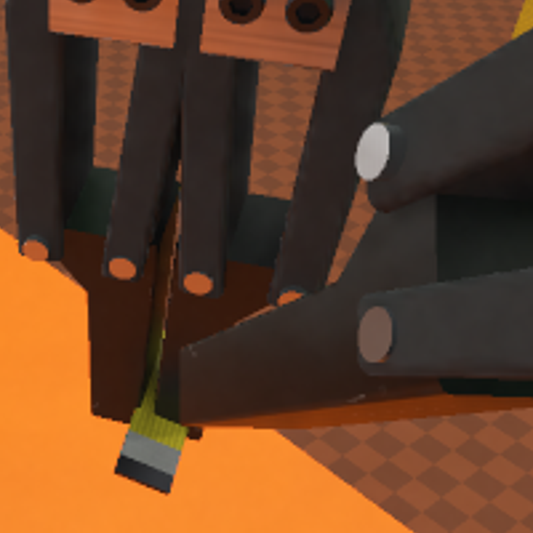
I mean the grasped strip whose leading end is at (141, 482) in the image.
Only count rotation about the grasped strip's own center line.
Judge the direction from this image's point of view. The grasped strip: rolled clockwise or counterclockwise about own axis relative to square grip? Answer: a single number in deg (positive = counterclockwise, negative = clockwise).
-14
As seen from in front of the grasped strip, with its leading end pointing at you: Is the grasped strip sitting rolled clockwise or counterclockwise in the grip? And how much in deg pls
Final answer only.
14° clockwise
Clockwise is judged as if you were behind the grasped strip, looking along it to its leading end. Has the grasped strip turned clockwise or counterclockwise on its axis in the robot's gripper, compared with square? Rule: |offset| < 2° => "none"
counterclockwise
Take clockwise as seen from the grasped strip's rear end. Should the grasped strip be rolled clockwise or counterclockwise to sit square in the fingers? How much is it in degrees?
14° clockwise
